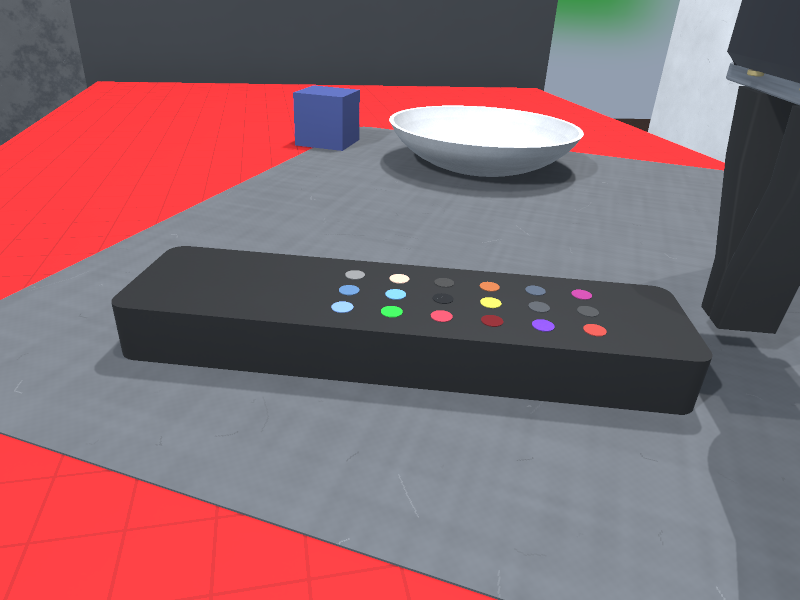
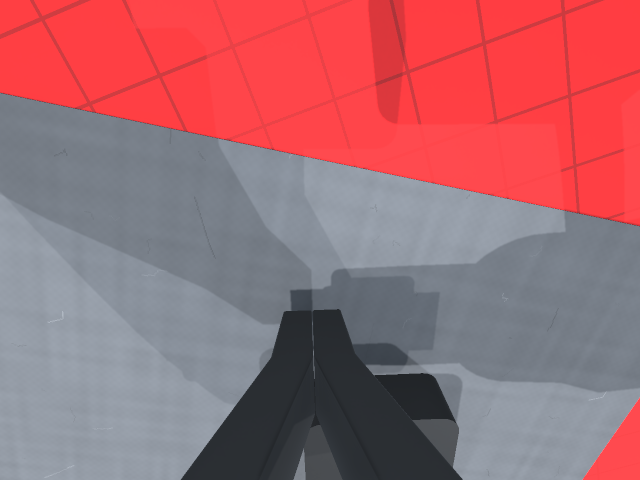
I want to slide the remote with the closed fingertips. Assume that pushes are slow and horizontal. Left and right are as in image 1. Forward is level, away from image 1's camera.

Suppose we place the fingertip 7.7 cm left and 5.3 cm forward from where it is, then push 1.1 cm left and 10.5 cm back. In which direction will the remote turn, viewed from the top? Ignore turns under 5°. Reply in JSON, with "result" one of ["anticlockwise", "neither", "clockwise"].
{"result": "clockwise"}
